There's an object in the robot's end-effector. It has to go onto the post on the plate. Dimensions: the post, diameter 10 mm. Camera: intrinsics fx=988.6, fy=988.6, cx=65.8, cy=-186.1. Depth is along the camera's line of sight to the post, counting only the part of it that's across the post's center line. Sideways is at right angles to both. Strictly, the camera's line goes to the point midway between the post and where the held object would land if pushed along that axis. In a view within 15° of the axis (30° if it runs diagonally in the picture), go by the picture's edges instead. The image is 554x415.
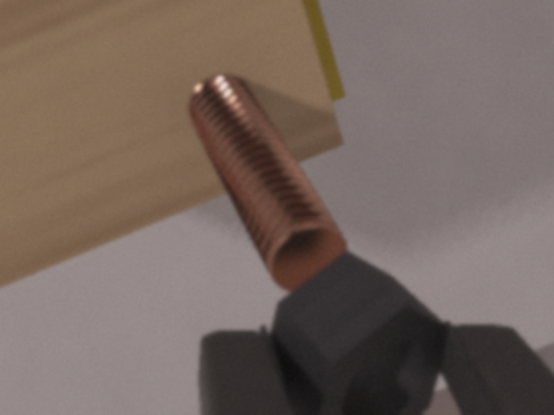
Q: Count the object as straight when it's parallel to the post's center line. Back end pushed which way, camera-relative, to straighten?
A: Toward the camera.

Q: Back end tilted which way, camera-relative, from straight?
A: Away from the camera.

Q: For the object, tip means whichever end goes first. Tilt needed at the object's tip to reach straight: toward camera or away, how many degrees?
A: Away, 8°

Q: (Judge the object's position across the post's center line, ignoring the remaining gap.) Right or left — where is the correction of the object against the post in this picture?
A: Right

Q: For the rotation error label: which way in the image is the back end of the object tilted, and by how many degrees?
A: Right, 15°

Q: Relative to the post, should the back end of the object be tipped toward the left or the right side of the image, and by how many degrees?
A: Toward the left side, 15 degrees
